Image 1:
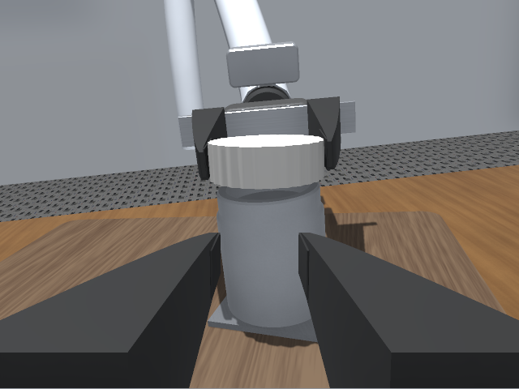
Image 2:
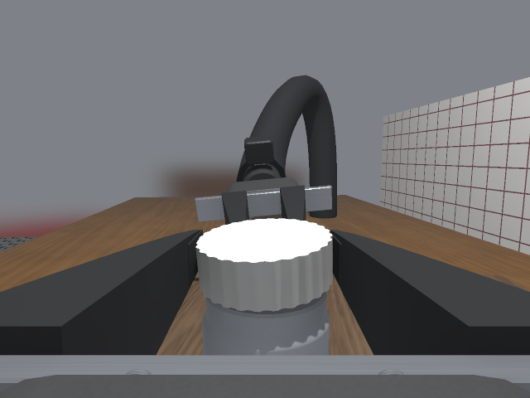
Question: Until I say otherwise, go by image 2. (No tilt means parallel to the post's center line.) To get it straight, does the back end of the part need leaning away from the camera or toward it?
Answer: Away from the camera

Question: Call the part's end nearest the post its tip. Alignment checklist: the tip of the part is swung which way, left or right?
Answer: right
